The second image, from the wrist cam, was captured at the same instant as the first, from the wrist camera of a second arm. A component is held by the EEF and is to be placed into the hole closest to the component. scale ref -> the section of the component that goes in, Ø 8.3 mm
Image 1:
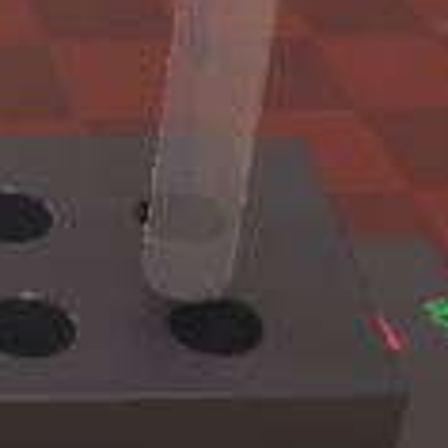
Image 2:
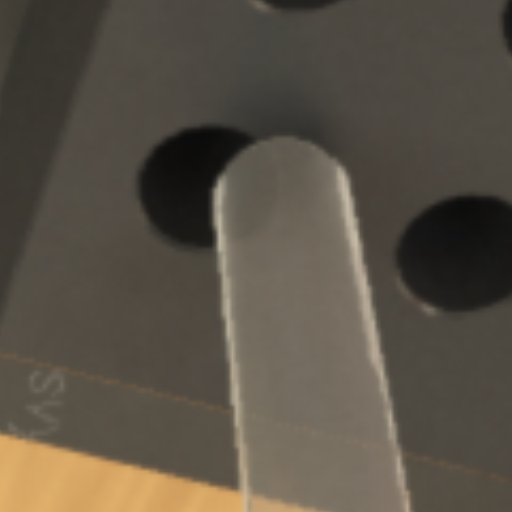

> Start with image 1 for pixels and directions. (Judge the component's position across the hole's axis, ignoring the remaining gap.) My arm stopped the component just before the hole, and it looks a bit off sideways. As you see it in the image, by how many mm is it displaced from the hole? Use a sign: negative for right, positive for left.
+3.5 mm
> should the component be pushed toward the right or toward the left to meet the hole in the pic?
toward the right
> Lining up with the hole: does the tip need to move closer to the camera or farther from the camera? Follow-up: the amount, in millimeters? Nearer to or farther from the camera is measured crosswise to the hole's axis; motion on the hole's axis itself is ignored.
closer, 2.8 mm
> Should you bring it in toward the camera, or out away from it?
In toward the camera
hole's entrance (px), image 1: [215, 323]
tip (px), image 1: [184, 277]
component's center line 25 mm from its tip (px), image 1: [222, 39]
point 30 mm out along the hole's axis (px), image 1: [264, 35]
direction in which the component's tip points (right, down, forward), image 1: [-0.07, 0.79, 0.61]
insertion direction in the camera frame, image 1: [-0.07, 0.79, 0.61]
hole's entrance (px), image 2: [208, 190]
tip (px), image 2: [280, 191]
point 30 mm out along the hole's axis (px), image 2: [236, 479]
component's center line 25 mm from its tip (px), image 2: [314, 430]
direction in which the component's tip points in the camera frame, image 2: [0.04, -0.58, 0.82]
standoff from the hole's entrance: 2.5 mm
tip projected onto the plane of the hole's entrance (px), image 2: [277, 171]
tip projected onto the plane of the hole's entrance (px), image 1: [181, 298]
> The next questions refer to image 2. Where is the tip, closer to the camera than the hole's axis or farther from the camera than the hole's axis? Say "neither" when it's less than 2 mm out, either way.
neither
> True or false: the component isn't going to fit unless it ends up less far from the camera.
False
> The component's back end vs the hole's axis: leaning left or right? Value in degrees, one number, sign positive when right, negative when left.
0
